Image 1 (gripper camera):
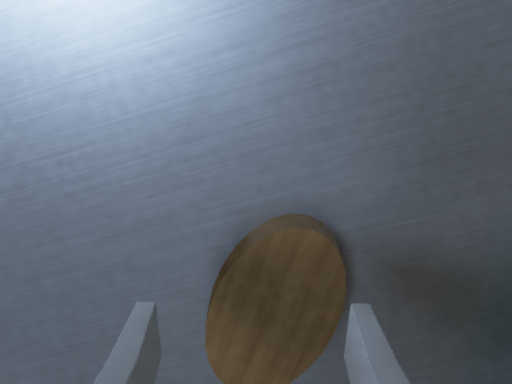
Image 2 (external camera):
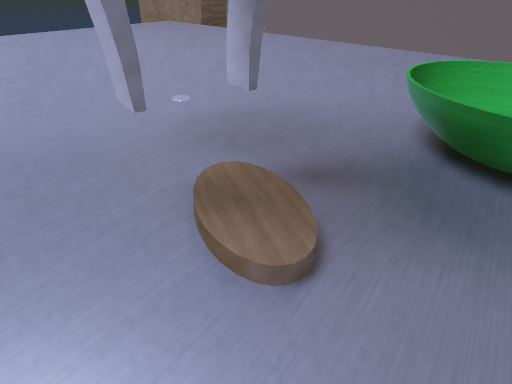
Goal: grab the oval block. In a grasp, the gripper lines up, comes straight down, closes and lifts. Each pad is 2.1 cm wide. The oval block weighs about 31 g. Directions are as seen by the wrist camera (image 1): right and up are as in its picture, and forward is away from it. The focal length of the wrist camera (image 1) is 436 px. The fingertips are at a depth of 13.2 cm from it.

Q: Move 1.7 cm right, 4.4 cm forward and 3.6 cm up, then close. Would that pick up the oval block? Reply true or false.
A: false

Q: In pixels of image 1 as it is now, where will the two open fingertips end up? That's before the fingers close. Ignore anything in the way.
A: [226, 207] and [367, 208]

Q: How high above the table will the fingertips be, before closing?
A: 0.5 cm

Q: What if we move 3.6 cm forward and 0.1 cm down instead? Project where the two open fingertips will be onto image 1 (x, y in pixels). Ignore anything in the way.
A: [180, 303] and [328, 304]

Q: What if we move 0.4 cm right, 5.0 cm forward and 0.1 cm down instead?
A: [194, 294] and [331, 295]

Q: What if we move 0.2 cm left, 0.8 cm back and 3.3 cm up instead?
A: [145, 222] and [345, 223]

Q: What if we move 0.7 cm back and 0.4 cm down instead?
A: [153, 351] and [351, 352]
